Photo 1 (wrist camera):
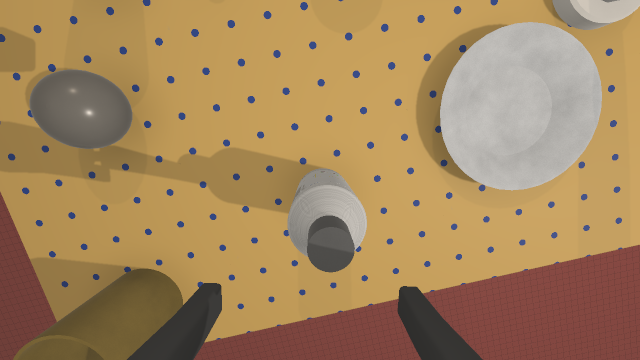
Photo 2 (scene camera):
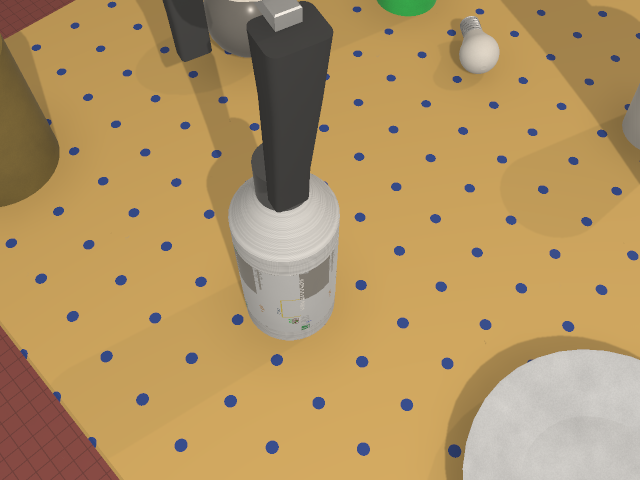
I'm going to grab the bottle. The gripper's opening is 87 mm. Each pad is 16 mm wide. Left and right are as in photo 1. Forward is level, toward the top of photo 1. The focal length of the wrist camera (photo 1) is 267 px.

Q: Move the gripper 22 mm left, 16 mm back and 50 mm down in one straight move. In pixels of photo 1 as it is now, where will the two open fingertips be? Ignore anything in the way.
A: [216, 276] and [343, 278]

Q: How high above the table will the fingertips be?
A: 133 mm

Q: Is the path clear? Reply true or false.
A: true

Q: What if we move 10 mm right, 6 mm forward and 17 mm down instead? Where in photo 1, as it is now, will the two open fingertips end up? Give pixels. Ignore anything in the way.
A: [249, 269] and [406, 271]

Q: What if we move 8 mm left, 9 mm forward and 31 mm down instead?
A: [224, 253] and [369, 256]

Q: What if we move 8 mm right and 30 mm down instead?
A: [252, 268] and [395, 270]

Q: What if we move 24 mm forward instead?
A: [218, 252] and [399, 255]

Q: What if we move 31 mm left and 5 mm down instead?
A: [163, 293] and [335, 295]

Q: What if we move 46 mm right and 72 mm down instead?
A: [315, 240] and [428, 243]
